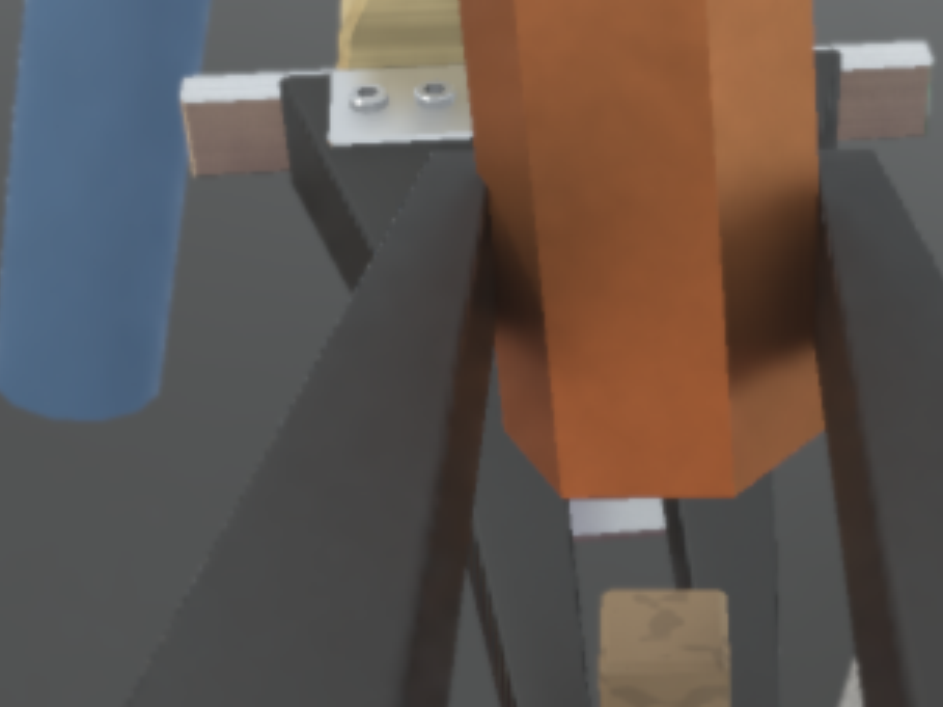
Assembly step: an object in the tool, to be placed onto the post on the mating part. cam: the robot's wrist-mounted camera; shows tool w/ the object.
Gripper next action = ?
Swing the object's tail end 4 degrees right and 7 degrees towards the camera, pivoting on its leading end. Turn it 7 degrees counterclockwise, as seen from its tail end. Then push it straight on.
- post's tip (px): (664, 625)
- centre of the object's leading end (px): (664, 432)
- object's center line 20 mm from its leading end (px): (645, 162)
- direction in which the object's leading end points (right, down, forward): [0.05, 0.92, 0.39]
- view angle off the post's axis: 51 degrees
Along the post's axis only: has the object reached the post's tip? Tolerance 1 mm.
no
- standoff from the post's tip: 0.0171 m
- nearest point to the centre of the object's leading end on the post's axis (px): (664, 432)
